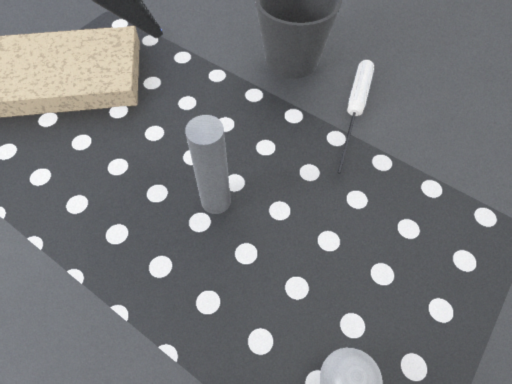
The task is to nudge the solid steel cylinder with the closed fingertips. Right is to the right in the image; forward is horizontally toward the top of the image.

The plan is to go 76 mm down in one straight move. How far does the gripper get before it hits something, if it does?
All the way
